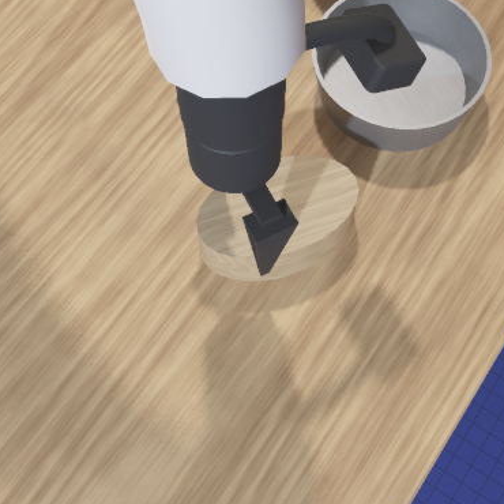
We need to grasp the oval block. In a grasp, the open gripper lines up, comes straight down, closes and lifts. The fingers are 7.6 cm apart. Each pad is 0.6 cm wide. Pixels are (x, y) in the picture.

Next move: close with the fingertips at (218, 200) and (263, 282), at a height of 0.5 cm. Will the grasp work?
Yes
